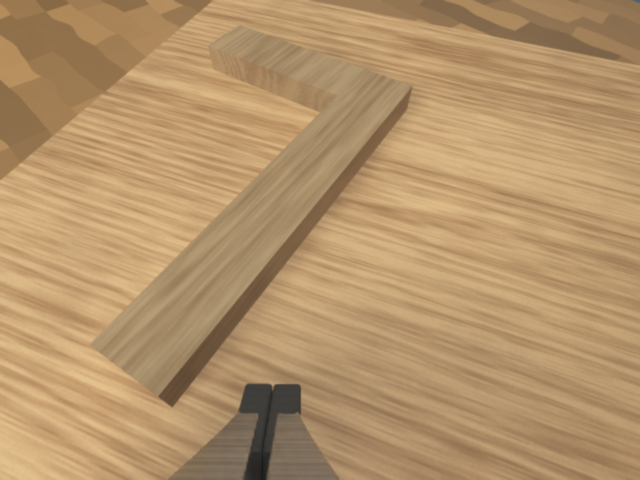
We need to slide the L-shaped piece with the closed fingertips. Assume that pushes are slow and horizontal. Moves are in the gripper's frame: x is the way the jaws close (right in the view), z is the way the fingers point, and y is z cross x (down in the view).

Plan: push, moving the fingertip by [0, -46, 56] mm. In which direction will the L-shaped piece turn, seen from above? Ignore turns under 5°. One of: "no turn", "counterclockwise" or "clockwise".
clockwise
